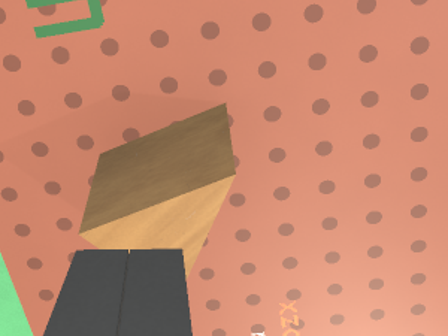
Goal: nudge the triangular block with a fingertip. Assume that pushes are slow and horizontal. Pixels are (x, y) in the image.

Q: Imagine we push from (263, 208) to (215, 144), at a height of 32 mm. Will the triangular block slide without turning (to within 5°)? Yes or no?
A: No
